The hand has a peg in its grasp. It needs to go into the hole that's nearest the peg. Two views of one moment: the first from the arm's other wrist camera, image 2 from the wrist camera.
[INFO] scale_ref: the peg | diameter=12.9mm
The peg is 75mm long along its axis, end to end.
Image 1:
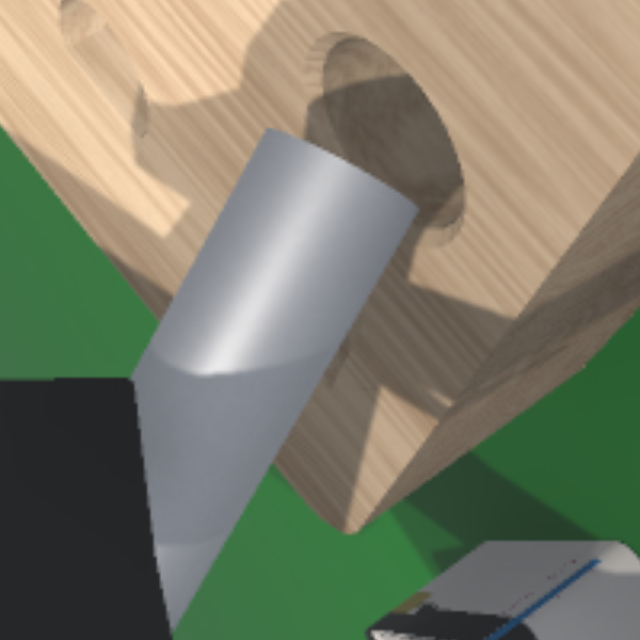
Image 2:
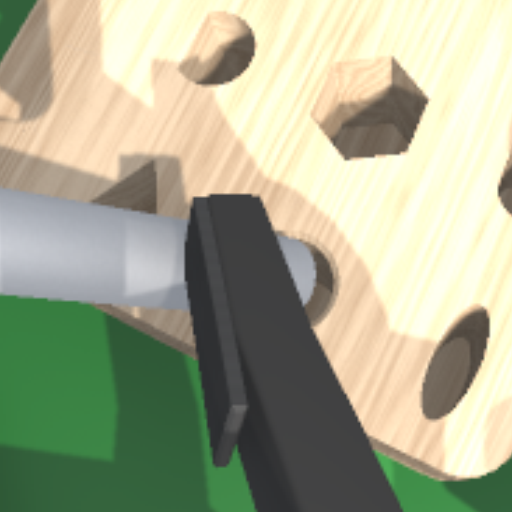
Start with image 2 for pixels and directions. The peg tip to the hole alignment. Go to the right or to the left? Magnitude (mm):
left, 0.1 mm
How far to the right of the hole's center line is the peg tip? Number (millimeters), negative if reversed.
+0.1
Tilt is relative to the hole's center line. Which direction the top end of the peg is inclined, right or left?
It is inclined to the left.
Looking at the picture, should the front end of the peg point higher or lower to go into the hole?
lower
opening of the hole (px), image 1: (381, 143)
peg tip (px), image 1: (342, 169)
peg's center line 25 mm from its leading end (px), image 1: (177, 461)
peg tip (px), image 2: (283, 277)
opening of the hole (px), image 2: (285, 282)
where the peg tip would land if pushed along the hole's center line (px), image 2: (286, 282)
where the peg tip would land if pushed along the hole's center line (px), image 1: (380, 143)
